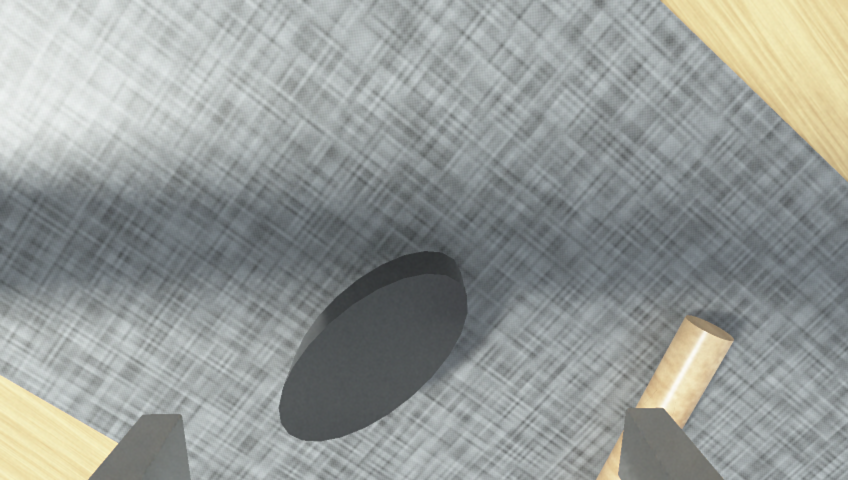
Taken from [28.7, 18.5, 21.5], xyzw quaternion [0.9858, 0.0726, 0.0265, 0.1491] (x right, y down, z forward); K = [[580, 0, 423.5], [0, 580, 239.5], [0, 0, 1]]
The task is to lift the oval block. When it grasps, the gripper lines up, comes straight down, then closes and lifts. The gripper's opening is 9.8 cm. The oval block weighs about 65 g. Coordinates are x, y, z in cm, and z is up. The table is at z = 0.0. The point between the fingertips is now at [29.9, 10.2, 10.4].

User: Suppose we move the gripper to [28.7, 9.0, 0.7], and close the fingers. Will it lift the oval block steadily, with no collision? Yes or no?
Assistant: Yes

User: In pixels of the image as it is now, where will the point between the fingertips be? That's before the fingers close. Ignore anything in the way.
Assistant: [372, 310]

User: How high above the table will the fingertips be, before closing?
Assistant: 0.7 cm
